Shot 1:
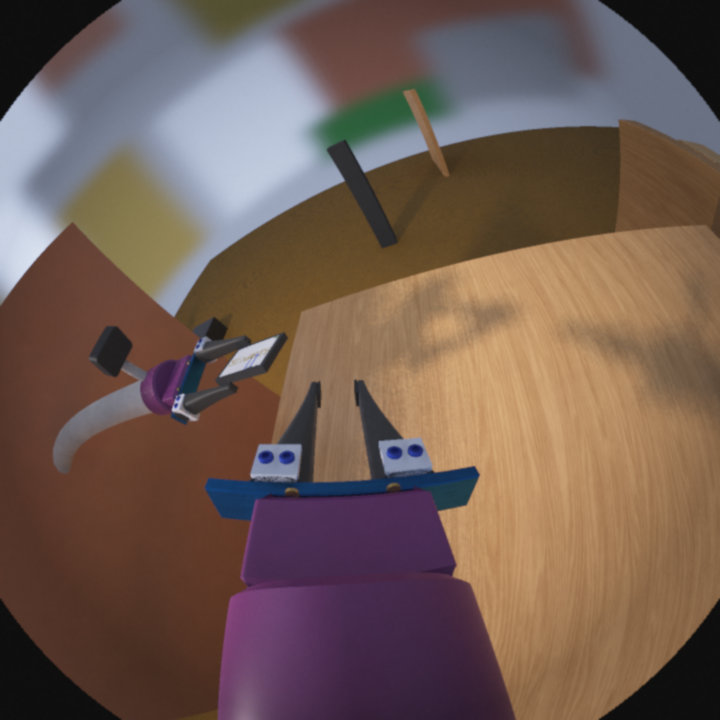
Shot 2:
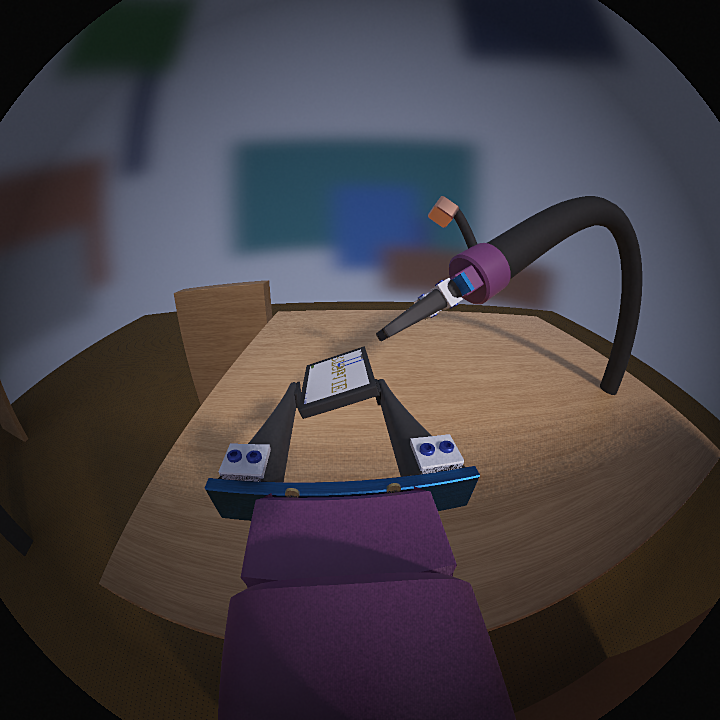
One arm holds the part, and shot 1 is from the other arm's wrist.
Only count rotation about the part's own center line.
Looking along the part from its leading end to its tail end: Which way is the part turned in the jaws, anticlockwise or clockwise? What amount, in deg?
18 deg clockwise
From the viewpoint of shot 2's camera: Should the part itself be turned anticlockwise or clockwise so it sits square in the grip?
clockwise
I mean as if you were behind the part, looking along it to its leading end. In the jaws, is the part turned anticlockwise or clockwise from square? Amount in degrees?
18 deg anticlockwise
